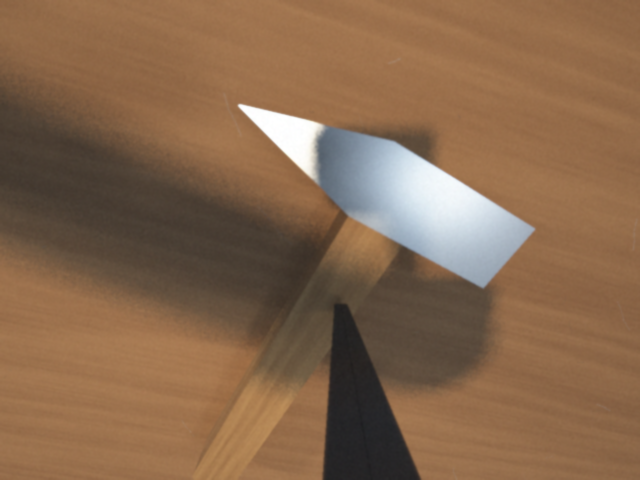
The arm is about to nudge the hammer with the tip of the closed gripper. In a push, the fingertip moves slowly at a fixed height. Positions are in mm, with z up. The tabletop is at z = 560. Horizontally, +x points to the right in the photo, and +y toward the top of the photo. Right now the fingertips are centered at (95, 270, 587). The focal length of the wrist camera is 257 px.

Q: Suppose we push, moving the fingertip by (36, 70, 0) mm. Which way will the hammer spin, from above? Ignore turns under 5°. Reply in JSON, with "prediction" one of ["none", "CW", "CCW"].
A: {"prediction": "none"}
